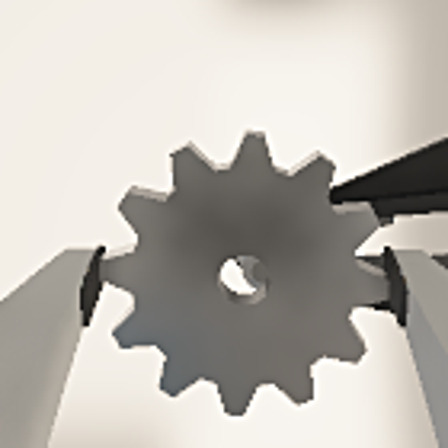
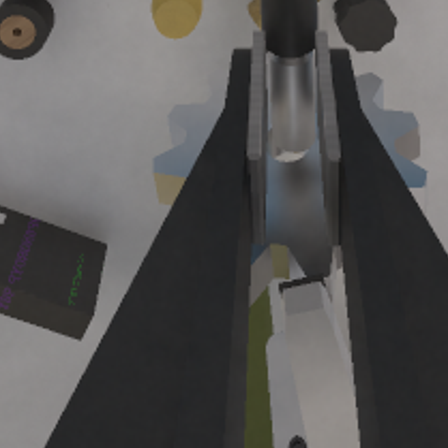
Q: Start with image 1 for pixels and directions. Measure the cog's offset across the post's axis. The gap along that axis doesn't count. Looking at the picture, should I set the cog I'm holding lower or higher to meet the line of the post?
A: lower

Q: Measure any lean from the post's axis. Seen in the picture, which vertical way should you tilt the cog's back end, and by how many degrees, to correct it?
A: Up, 3°

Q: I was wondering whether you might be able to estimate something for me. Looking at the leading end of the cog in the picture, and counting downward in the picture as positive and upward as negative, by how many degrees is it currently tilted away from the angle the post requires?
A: -3°

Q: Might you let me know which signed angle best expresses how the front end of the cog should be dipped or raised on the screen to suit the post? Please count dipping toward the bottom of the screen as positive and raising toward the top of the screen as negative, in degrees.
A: +3°

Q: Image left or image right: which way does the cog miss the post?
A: Image left

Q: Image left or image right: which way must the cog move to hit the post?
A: Image right

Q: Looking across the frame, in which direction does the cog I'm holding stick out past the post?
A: To the left.

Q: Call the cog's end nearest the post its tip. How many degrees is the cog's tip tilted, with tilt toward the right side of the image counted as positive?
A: 3°

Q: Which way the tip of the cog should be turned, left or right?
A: It should be turned to the left.
